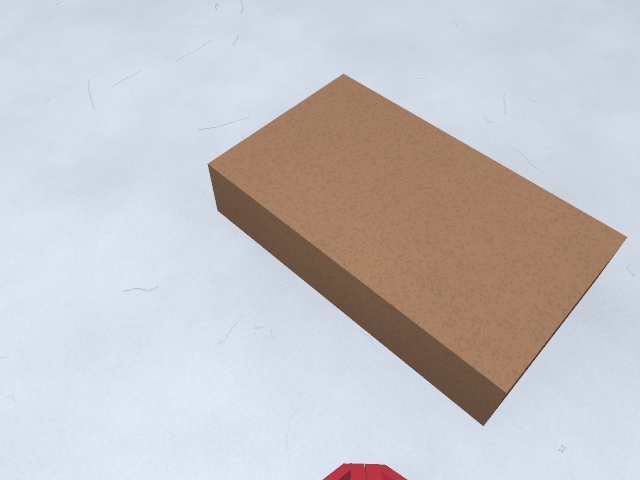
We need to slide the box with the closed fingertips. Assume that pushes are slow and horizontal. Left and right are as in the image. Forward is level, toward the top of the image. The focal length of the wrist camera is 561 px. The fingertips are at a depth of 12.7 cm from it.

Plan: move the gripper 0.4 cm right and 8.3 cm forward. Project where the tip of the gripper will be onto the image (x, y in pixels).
(365, 201)

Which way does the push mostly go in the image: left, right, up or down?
up

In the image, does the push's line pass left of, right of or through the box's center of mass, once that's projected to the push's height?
Left of it

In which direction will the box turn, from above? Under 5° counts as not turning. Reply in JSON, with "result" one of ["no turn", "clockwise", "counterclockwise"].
{"result": "clockwise"}

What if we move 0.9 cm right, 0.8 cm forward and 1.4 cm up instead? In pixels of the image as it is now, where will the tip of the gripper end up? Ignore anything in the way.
(410, 423)
